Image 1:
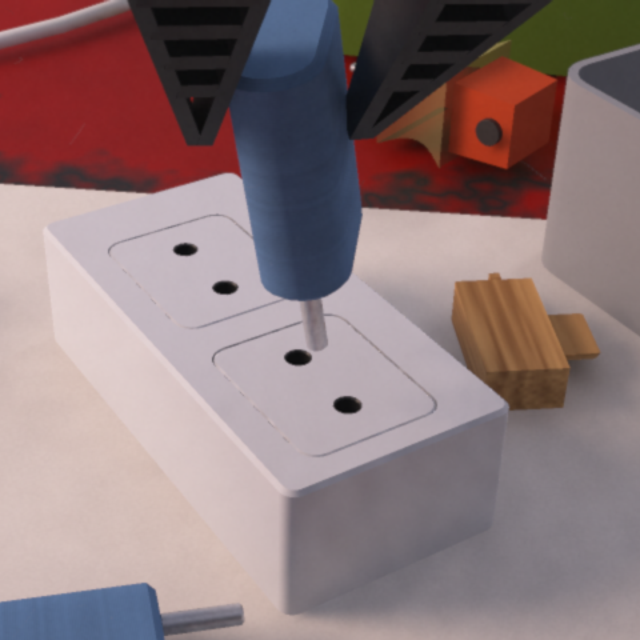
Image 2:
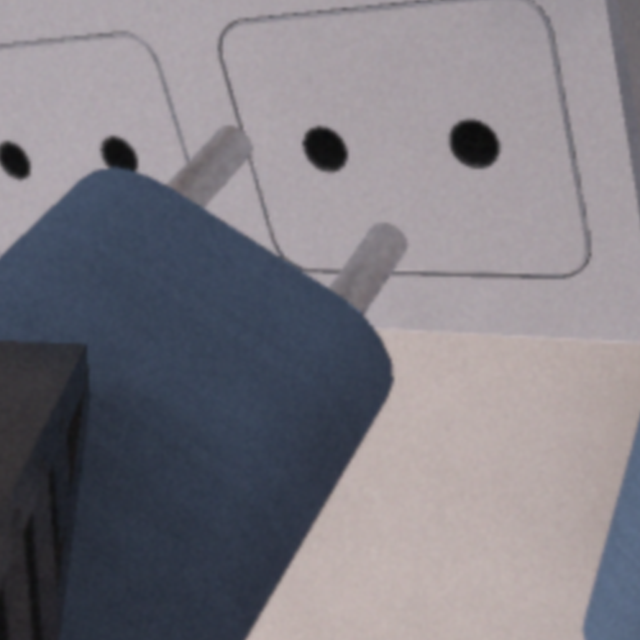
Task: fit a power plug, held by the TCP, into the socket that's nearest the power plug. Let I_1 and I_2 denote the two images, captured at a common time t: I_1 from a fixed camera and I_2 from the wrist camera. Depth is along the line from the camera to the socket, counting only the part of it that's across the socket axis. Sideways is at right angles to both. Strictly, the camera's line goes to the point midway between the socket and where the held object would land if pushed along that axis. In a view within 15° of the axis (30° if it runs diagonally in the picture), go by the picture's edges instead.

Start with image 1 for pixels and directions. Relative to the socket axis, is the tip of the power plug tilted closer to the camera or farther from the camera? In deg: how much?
4 deg farther
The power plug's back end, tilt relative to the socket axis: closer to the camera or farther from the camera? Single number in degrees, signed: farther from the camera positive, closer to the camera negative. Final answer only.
-4
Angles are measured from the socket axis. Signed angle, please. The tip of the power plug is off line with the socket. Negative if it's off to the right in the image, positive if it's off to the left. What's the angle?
-8°
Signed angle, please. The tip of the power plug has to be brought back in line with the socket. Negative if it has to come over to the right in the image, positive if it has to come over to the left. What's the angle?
8°
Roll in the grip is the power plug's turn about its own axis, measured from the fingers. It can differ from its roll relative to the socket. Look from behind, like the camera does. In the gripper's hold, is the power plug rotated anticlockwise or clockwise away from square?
It's rotated clockwise by 26 degrees.
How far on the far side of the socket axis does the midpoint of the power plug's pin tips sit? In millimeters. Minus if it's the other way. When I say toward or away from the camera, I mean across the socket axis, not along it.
3.3
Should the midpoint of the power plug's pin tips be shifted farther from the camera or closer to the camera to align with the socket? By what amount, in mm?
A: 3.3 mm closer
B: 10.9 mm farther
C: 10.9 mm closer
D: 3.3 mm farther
A
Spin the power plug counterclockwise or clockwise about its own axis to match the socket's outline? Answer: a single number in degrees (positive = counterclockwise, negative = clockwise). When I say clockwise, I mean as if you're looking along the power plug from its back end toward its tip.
40
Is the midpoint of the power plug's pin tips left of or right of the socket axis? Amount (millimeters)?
0.2 mm left
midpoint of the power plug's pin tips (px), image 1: (323, 316)
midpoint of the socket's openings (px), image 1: (322, 380)
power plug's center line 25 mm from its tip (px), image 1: (308, 214)
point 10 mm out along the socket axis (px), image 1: (323, 341)
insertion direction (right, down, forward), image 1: [-0.01, 0.79, 0.61]
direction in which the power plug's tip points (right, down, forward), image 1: [0.14, 0.75, 0.65]
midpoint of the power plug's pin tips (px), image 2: (313, 187)
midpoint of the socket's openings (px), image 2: (396, 147)
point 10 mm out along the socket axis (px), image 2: (357, 185)
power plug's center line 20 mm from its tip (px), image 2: (215, 311)
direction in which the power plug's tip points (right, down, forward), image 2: [0.43, -0.56, 0.71]
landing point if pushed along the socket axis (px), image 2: (371, 134)
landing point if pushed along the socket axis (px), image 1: (321, 371)
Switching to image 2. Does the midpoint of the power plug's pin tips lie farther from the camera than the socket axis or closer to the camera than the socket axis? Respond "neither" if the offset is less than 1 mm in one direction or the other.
farther
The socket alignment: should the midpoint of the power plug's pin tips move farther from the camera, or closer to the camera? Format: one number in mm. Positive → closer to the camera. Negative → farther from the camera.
1.4
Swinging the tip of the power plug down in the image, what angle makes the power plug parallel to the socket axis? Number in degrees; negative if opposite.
6
